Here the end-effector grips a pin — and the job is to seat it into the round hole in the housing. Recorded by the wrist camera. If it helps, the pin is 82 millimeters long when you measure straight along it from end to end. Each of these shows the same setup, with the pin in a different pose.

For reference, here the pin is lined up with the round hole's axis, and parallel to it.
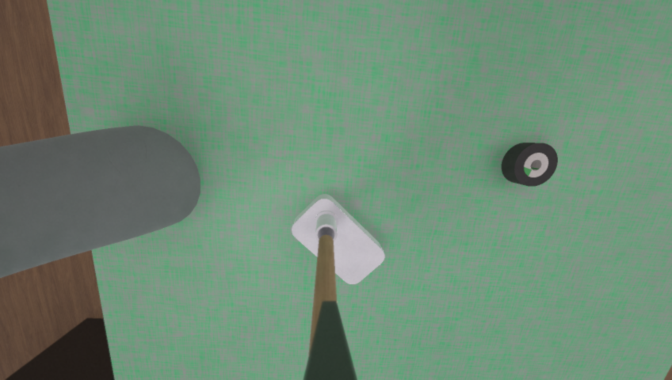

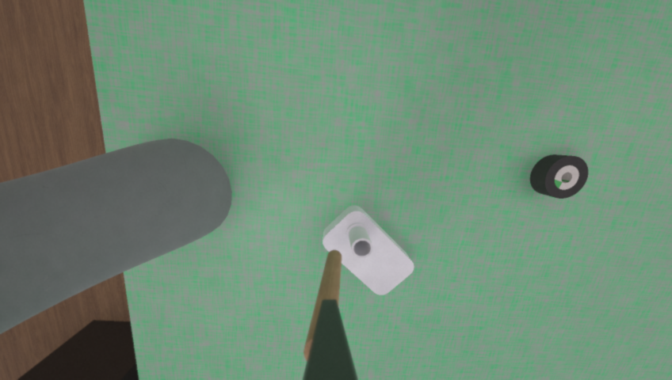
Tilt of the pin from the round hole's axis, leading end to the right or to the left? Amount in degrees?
Right, 3°
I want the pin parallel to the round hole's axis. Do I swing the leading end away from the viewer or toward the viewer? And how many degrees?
Toward, 10°
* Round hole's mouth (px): x=362, y=248
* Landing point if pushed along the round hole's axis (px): x=334, y=249
